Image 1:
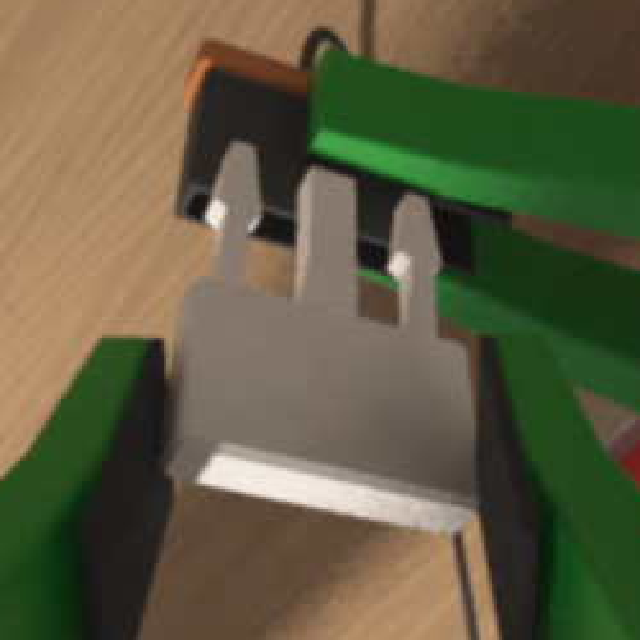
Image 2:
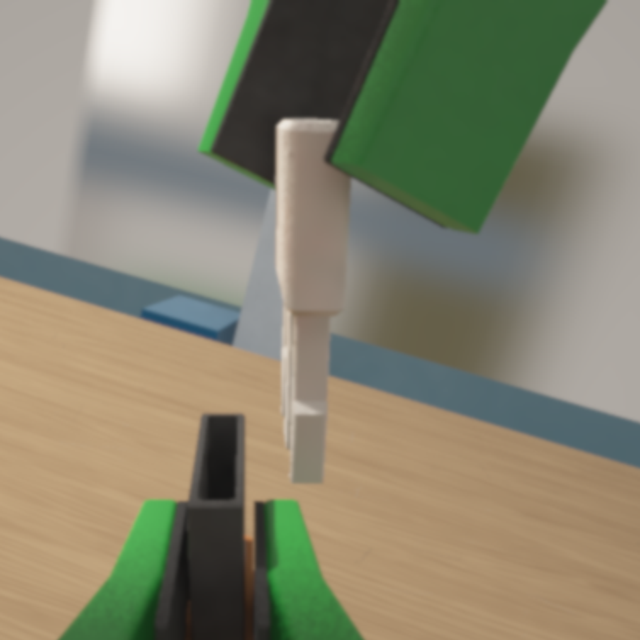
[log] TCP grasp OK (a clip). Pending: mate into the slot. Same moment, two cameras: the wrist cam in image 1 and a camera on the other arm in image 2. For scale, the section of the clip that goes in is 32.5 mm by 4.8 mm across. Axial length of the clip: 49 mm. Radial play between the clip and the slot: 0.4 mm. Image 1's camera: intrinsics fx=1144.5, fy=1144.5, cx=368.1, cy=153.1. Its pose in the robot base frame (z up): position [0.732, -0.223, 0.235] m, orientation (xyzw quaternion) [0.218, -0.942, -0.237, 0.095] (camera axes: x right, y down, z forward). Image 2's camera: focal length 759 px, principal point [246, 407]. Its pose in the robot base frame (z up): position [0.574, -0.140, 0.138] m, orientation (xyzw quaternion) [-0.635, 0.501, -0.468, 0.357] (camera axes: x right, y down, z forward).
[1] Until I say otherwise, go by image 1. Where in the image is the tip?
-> [326, 181]
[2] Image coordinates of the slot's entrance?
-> [296, 234]
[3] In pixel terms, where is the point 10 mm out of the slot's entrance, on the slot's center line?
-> [294, 285]
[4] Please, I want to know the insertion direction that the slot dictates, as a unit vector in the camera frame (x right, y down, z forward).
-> [-0.01, -0.68, 0.74]
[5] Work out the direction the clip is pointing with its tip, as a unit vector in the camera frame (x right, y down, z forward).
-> [-0.02, -0.68, 0.74]
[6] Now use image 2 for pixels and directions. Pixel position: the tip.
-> [300, 443]
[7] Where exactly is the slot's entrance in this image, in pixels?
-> [219, 452]
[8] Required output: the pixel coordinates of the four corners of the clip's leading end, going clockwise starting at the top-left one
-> [281, 410], [307, 410], [323, 484], [290, 484]
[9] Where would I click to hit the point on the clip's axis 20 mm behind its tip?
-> [303, 323]
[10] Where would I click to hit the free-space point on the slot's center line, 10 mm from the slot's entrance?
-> [219, 394]
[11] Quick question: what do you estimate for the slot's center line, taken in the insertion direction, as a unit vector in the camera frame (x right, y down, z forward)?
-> [0.00, 0.94, 0.35]
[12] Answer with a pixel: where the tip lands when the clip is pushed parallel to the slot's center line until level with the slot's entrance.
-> [299, 451]
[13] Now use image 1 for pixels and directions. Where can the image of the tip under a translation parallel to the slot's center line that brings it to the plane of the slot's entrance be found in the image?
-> [327, 174]
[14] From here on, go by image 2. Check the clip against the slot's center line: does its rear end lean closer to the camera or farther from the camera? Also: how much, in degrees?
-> 0.5° closer
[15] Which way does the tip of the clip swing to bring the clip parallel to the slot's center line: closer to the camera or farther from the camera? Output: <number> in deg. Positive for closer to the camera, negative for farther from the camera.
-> +0.5
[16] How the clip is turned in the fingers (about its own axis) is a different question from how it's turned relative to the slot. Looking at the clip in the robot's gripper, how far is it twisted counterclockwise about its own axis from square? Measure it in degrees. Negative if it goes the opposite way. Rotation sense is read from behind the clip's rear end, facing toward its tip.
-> -23.6
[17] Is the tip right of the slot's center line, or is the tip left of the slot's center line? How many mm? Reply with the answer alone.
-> 13.0 mm right
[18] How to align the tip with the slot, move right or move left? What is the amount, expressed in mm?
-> 13.0 mm left
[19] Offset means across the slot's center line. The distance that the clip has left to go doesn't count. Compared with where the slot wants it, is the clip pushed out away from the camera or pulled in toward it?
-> Pushed out
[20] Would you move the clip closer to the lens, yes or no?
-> Yes
